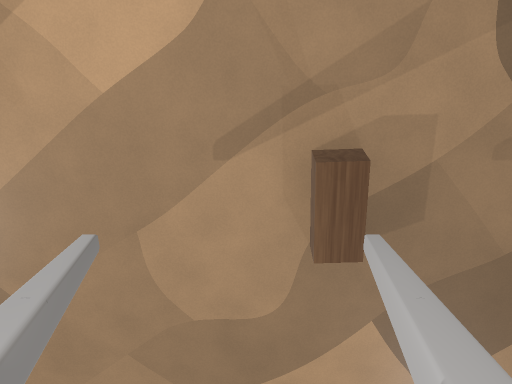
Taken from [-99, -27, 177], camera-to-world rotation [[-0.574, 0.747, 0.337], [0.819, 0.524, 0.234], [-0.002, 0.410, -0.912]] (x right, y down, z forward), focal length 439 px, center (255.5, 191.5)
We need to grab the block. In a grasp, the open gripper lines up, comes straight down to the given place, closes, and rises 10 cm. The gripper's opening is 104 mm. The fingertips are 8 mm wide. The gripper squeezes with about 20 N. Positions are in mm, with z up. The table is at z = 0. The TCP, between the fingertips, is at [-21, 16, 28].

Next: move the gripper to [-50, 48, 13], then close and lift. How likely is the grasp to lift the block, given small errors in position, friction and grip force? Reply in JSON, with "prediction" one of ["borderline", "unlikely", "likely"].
{"prediction": "borderline"}
